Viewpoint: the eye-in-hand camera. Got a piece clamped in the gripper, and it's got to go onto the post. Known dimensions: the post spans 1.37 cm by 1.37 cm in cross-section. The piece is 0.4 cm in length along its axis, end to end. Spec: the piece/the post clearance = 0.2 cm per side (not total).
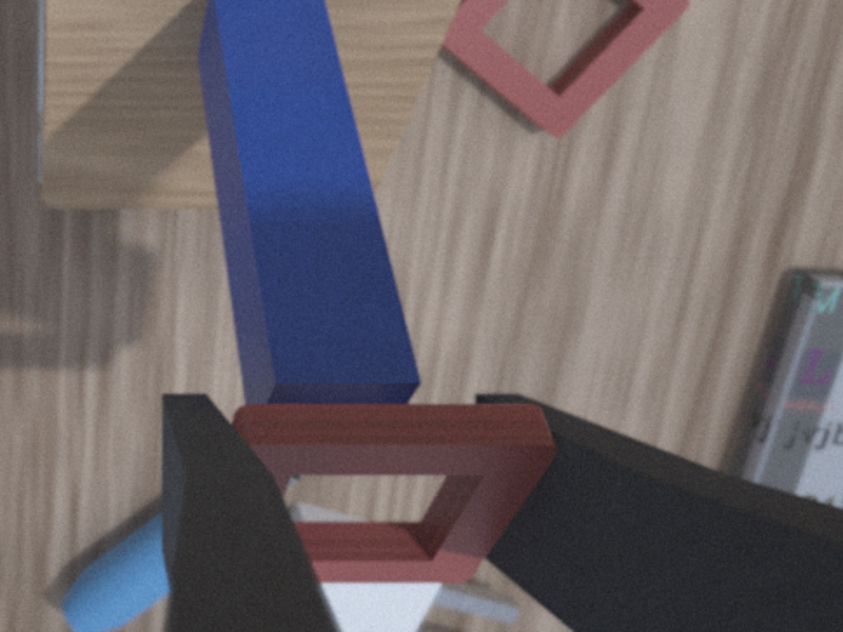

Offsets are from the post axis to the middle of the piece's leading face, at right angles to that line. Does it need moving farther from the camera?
No.
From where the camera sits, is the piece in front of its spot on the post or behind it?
behind
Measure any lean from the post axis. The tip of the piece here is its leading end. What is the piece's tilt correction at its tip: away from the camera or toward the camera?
The tip needs 7° toward the camera.
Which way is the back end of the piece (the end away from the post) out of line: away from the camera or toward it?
Toward it
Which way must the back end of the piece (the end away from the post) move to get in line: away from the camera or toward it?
Away from the camera
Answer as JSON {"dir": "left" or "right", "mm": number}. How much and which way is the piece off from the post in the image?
{"dir": "right", "mm": 1.1}
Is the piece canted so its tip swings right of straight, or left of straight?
Left
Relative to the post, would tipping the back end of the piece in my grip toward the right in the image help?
No
